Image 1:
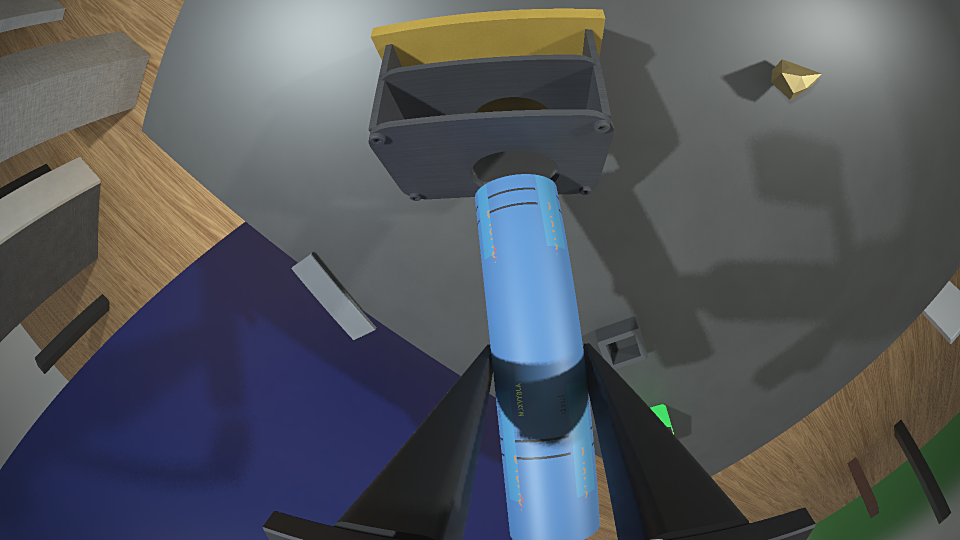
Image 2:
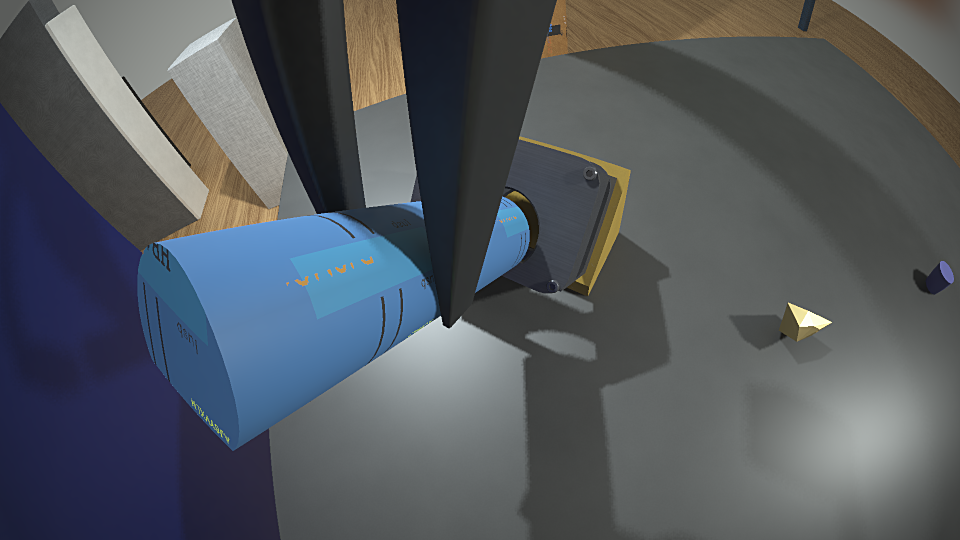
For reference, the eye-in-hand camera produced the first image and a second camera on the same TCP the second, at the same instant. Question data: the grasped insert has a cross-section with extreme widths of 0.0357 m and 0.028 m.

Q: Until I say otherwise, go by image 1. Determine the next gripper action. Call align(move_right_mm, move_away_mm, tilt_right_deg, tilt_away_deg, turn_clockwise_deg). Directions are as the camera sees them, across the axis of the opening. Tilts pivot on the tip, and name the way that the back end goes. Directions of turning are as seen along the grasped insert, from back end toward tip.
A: align(-0.2, -2.3, -7, 0, 0)
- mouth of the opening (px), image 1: x=514, y=174
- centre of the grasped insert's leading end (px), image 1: x=515, y=194
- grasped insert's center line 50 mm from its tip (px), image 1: x=531, y=309
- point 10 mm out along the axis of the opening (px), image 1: x=515, y=194
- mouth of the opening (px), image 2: x=500, y=228
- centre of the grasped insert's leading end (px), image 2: x=491, y=234
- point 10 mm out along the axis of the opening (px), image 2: x=491, y=229
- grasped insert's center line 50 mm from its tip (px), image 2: x=437, y=253
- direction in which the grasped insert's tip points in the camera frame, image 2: [0.38, -0.21, 0.90]
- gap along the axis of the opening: 0.0088 m
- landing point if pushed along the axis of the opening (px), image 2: x=499, y=232
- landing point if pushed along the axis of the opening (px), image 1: x=515, y=176

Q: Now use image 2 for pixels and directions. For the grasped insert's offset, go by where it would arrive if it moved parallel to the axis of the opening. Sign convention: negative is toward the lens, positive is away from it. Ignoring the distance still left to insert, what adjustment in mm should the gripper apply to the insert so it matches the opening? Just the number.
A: -1.0

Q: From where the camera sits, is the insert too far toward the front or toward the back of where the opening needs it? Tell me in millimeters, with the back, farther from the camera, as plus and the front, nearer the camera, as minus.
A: +1.0 mm

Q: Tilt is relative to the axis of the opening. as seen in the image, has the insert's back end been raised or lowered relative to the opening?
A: it's been lowered.

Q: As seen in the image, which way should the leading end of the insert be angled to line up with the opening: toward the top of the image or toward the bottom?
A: bottom

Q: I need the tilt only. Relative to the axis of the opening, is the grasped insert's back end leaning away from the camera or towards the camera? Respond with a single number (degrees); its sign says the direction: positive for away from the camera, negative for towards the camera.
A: -6
